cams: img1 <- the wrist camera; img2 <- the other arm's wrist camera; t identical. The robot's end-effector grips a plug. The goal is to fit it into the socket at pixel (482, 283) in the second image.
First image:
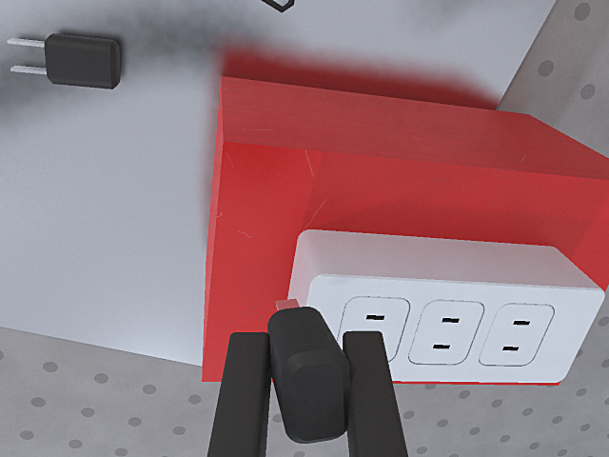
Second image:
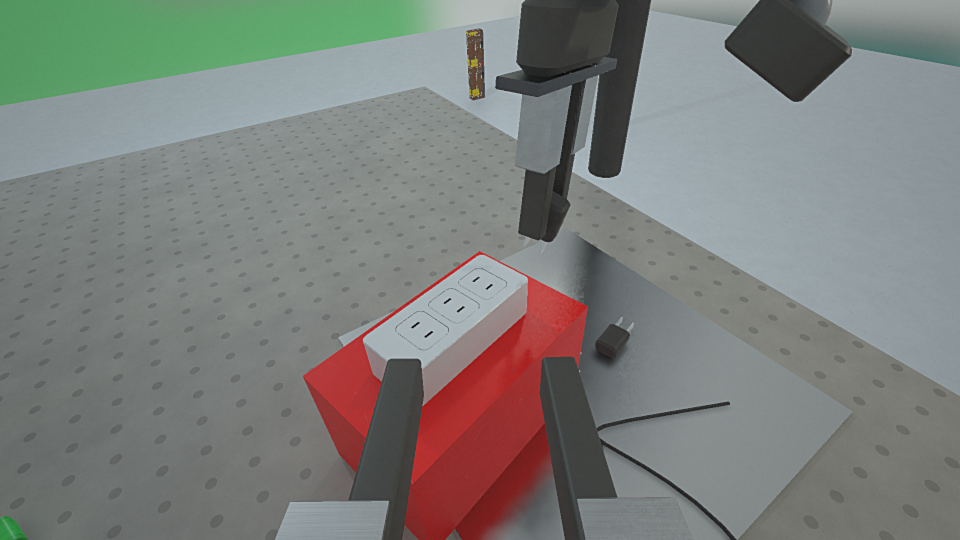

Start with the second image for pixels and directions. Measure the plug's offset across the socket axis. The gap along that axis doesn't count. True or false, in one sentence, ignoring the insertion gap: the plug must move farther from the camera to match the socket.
False, it must not move farther from the camera.
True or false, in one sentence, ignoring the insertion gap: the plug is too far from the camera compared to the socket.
True, it is too far from the camera.
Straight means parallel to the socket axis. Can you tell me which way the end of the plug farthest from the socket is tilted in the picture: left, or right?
Right
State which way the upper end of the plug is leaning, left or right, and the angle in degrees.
Right, 13.0 degrees
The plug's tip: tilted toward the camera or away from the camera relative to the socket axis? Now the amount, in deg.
10.3° away
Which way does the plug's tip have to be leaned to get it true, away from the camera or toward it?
Toward
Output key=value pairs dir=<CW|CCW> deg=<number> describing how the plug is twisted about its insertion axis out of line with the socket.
dir=CCW deg=9.4
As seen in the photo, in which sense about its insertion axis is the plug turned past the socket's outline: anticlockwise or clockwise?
anticlockwise
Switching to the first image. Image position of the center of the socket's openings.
[371, 331]
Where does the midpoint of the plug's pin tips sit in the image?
[287, 321]
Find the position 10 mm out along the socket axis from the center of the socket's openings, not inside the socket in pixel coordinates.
[378, 349]
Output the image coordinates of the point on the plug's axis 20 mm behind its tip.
[297, 348]
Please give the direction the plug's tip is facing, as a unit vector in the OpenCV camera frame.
[-0.18, -0.20, 0.96]
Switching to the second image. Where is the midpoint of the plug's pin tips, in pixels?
[533, 248]
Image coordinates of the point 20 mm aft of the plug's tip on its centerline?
[541, 229]
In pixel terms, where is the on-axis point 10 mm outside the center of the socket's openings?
[482, 272]
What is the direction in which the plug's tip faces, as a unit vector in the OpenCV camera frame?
[-0.18, 0.63, 0.76]
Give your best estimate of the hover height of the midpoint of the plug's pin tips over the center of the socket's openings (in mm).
18.3
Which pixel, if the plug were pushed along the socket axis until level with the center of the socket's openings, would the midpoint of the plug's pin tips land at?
[532, 268]
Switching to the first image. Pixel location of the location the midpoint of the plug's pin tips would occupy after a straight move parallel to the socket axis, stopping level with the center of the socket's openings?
[280, 287]
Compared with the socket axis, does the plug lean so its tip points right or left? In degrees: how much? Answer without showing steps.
6.2° left
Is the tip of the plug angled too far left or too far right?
Too far left
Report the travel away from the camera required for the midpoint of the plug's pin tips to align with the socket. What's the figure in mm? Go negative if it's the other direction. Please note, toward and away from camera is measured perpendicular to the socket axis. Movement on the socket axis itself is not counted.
30.5
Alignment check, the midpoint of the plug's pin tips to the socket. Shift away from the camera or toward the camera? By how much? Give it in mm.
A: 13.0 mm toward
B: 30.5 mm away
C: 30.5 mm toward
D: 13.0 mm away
B
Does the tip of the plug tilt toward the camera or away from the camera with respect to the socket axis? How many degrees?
15.3° away
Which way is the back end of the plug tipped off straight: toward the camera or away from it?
The back end is tipped toward the camera.
